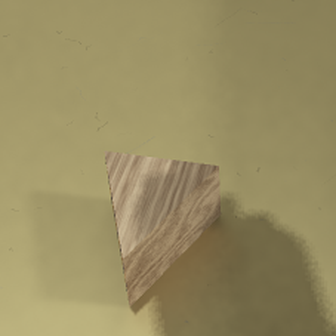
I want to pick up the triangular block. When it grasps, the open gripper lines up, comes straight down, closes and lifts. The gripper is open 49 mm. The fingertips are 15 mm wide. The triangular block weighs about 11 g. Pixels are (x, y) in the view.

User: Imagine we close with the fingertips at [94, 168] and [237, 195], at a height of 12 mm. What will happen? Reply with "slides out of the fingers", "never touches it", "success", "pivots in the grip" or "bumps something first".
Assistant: success
